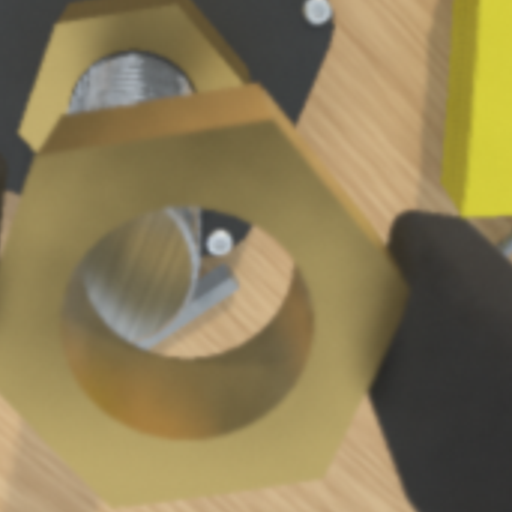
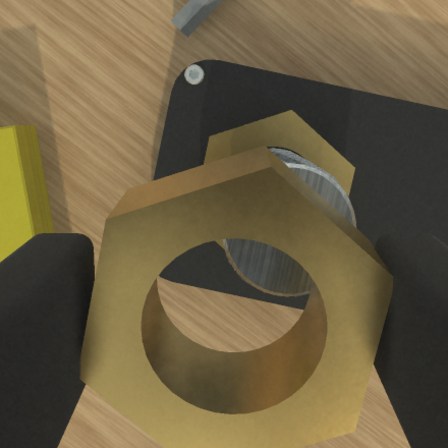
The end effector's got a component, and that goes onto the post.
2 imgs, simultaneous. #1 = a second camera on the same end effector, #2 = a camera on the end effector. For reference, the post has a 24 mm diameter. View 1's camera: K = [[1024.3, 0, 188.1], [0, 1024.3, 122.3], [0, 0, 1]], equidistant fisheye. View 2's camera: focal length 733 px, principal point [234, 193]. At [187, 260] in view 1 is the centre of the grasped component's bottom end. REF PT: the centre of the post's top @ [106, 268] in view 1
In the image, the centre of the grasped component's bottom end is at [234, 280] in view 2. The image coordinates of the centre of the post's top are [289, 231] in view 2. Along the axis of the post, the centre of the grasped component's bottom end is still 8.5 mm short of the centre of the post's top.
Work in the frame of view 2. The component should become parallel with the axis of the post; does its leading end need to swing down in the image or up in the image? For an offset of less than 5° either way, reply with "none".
Down
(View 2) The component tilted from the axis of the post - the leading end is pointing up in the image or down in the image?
Up
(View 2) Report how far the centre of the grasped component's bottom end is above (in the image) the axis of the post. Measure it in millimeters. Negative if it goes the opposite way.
-6.6
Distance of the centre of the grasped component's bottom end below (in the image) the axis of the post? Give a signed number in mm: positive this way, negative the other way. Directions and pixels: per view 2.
6.6
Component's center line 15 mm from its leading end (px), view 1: [187, 308]
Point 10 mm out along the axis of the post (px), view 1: [99, 305]
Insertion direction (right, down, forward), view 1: [0.01, -0.30, 0.95]
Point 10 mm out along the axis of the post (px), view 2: [293, 240]
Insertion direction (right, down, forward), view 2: [0.01, -0.10, 1.00]
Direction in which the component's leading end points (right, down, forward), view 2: [0.00, -0.20, 0.98]
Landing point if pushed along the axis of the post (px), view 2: [234, 269]
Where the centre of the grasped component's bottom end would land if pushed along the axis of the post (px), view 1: [187, 231]
